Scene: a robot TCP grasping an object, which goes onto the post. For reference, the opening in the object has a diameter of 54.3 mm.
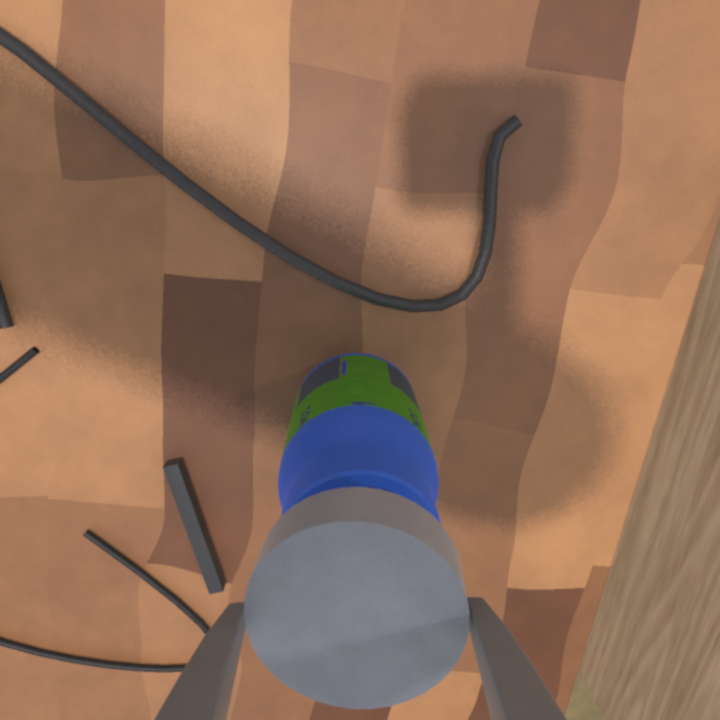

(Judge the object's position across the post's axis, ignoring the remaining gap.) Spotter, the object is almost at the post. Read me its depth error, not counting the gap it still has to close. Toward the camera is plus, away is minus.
+4.2 mm
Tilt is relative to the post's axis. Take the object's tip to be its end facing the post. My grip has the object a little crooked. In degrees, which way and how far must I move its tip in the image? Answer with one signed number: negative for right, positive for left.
4°
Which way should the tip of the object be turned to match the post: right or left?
Left
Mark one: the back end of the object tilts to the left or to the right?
left
